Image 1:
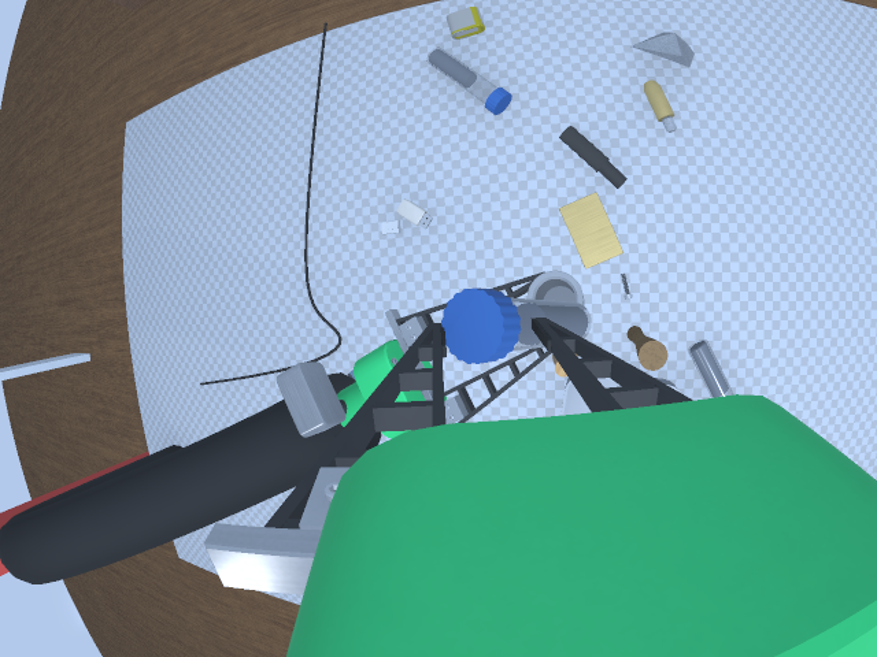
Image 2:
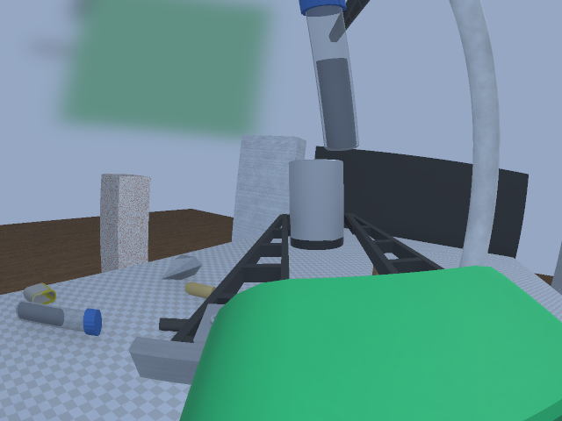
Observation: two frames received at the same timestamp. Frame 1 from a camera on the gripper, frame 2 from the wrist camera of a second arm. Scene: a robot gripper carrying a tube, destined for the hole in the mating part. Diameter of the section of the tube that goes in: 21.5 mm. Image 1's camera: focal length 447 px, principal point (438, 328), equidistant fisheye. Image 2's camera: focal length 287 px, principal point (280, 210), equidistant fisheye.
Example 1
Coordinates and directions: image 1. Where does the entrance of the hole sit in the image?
(554, 298)

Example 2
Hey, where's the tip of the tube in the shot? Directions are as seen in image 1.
(573, 322)

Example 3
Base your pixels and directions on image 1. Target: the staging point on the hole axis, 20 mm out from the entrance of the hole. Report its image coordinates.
(551, 296)

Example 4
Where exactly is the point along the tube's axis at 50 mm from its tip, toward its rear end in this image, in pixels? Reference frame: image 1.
(531, 323)

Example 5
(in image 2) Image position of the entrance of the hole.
(315, 161)

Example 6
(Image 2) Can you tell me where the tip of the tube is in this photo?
(341, 147)

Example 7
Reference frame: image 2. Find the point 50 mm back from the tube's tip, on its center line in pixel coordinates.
(332, 65)

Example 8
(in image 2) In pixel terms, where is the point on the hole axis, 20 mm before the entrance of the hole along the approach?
(314, 128)

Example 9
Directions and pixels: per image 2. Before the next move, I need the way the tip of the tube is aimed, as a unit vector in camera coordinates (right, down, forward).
[0.15, 0.91, 0.38]

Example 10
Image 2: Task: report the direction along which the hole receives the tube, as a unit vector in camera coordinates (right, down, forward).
[0.02, 1.00, 0.08]

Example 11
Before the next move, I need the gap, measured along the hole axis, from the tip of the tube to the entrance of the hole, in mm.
9.1 mm

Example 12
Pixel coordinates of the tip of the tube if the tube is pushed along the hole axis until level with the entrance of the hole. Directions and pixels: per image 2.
(342, 162)

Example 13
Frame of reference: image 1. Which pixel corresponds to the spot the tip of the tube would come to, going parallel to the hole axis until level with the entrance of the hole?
(574, 322)

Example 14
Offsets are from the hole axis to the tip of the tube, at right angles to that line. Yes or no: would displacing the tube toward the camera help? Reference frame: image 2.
Yes

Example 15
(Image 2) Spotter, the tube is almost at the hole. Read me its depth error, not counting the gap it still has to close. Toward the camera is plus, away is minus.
-6.0 mm

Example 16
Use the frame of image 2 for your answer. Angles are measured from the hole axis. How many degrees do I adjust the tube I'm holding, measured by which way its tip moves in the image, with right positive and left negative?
-4°

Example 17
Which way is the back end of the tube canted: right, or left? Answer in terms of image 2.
It's canted left.

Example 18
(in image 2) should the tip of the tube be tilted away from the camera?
no

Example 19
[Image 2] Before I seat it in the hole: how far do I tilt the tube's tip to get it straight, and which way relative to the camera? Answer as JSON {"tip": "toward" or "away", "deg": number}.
{"tip": "toward", "deg": 19}

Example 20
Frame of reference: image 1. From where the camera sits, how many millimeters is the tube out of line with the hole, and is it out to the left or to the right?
10.7 mm, to the right
